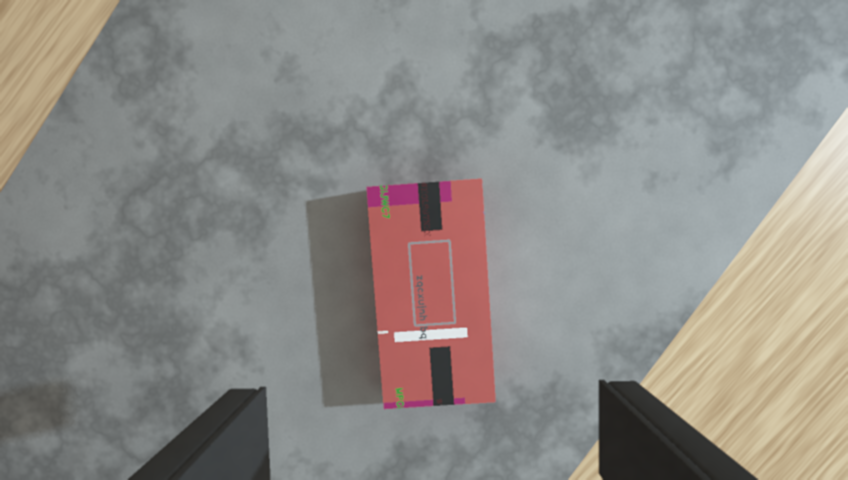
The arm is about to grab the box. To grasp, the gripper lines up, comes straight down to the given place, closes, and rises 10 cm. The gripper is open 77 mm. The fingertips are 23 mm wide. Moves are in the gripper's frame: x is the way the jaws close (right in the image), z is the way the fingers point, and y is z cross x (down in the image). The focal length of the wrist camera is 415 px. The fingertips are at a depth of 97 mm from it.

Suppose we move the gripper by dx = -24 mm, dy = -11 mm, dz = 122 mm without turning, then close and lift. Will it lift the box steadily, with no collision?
No.

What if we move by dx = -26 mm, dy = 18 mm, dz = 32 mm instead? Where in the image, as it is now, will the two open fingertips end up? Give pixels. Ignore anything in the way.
(230, 434) and (473, 429)
